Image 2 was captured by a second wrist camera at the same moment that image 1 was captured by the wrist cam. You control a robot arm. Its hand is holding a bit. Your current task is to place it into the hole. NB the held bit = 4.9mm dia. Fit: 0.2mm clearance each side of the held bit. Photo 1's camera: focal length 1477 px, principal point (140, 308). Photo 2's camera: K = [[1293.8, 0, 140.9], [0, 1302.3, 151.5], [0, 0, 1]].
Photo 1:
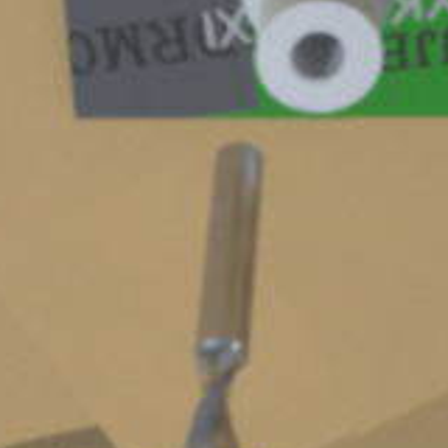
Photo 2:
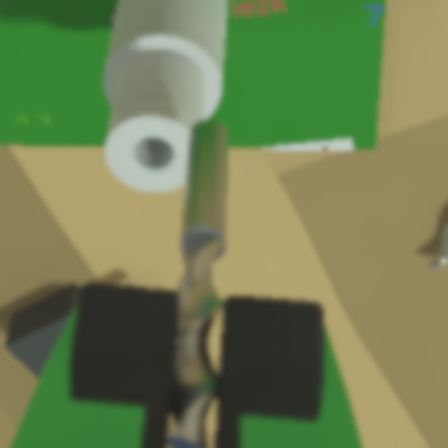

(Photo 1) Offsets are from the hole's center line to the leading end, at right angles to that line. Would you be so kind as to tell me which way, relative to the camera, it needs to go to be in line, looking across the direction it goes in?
Toward the camera
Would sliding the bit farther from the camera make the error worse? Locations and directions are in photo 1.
Yes
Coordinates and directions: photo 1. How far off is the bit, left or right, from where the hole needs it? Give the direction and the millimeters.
8 mm left
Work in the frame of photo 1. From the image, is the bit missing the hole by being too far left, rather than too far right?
Yes
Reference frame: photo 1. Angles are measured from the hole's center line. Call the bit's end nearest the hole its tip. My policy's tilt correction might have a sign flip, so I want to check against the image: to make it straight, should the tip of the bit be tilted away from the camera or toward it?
The tip should be tilted away from the camera.
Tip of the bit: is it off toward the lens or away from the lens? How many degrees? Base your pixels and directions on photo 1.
Toward the lens, 11°
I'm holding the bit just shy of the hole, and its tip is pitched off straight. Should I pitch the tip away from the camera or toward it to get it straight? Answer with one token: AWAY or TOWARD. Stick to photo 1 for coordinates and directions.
AWAY
